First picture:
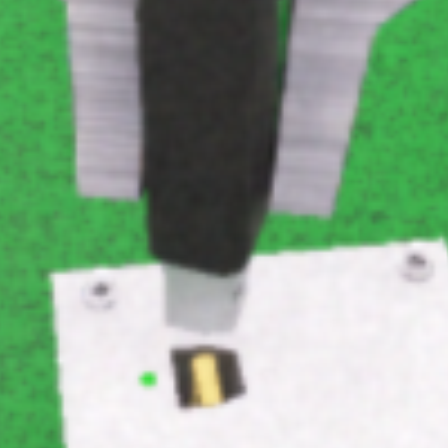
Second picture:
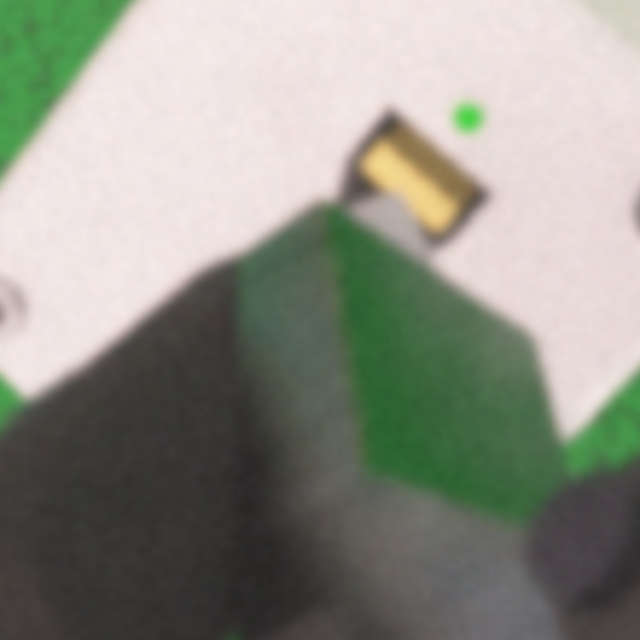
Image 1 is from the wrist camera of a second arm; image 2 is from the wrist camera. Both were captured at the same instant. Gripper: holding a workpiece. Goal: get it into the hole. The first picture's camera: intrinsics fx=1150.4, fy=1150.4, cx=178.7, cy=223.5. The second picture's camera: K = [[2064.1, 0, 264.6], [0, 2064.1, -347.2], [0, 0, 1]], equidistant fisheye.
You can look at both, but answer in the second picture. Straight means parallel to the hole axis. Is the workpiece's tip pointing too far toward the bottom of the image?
Yes
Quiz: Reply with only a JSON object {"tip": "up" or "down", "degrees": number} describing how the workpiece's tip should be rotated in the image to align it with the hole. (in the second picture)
{"tip": "up", "degrees": 2}
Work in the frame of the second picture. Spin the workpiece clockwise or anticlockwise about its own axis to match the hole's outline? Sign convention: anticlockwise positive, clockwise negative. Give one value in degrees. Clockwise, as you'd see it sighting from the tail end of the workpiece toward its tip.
+26
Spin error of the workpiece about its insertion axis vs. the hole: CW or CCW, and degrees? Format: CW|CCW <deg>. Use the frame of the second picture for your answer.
CW 26
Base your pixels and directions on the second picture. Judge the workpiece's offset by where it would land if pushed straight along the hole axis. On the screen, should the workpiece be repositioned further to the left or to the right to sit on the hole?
It should be repositioned further to the left.
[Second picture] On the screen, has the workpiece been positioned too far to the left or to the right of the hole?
It has been positioned too far to the right.
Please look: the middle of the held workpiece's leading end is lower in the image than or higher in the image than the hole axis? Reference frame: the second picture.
lower
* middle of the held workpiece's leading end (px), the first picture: [208, 306]
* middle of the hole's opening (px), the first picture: [208, 375]
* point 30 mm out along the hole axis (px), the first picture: [222, 183]
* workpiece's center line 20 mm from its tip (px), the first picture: [209, 173]
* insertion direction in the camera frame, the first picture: [-0.03, 0.69, 0.72]
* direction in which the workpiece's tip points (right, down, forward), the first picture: [0.02, 0.69, 0.73]
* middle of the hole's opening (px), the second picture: [405, 192]
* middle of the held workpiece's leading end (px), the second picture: [376, 268]
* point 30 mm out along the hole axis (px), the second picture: [202, 390]
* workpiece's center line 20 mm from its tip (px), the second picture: [246, 401]
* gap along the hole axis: 9.6 mm
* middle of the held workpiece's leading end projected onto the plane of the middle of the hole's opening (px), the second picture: [430, 212]
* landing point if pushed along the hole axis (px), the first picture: [204, 361]
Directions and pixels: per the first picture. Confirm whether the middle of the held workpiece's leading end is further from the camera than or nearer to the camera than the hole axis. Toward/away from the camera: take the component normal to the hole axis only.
further
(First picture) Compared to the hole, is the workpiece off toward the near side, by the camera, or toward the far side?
Toward the far side, 2.0 mm.
